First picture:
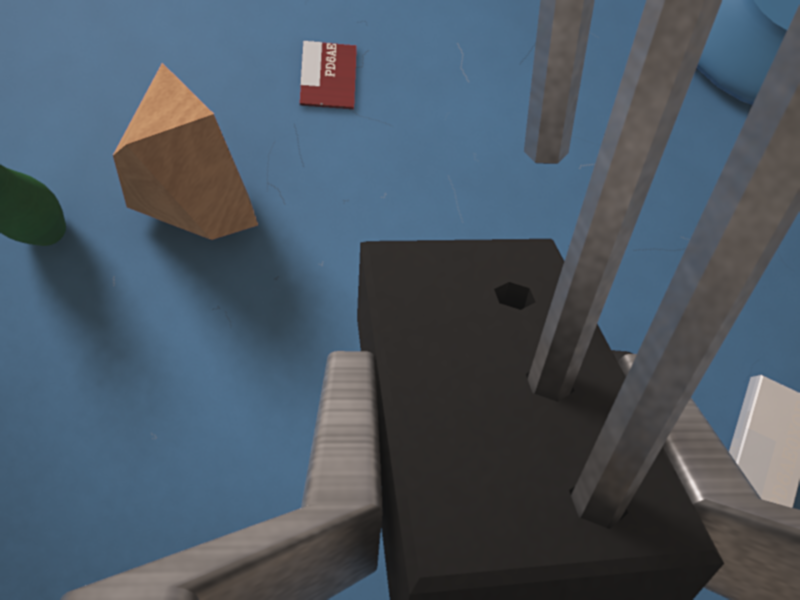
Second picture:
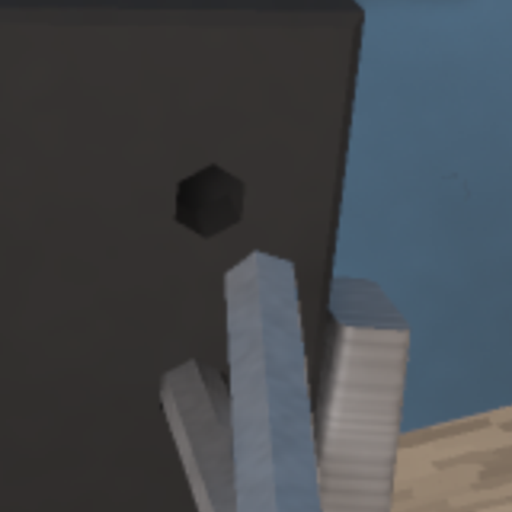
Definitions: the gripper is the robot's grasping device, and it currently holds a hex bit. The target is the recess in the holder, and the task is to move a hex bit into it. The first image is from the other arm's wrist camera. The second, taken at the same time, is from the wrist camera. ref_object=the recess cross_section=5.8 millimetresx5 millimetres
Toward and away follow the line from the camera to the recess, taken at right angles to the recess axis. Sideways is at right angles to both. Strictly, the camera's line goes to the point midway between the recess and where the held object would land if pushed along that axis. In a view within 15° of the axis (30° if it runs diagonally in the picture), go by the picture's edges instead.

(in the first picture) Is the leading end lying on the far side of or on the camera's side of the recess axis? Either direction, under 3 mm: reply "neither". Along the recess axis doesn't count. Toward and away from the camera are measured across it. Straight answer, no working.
neither
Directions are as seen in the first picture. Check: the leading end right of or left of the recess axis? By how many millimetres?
0.6 mm left
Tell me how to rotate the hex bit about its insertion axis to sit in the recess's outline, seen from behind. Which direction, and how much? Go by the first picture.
Clockwise, 15 degrees
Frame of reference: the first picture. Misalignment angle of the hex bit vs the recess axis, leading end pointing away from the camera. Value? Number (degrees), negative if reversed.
8
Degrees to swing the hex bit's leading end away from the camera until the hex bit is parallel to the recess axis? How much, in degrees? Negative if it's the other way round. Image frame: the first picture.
-8
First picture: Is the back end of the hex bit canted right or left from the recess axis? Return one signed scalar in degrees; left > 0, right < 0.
5
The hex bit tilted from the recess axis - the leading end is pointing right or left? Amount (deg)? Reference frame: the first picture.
5° right
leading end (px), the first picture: (545, 154)
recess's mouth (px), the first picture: (514, 295)
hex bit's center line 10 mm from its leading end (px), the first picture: (557, 71)
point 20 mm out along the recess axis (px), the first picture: (549, 160)
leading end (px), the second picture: (261, 283)
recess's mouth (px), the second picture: (209, 201)
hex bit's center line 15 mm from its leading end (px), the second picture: (270, 397)
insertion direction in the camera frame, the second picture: [-0.06, -0.51, 0.86]
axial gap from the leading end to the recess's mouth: 20.0 mm
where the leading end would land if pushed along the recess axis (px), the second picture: (211, 183)
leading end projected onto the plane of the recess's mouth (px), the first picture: (511, 288)
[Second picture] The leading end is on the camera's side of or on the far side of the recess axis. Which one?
camera's side
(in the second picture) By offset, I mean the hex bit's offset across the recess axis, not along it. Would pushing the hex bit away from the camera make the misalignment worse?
No
